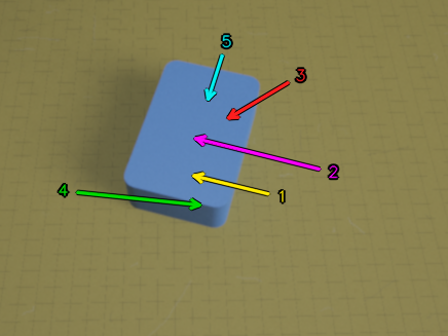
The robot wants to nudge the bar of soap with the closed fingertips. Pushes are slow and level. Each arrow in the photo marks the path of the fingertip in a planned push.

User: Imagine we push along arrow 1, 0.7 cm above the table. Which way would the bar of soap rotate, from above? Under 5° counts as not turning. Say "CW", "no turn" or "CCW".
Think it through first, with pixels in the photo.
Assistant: The push goes from [268, 193] to [194, 175].
In the photo, it goes mostly left.
The center of mass is at [194, 141]. Projected to the push's height, it's at [194, 146].
The push's line passes below the center of mass.
Pushing left, below the center of mass, turns it clockwise.
Answer: CW
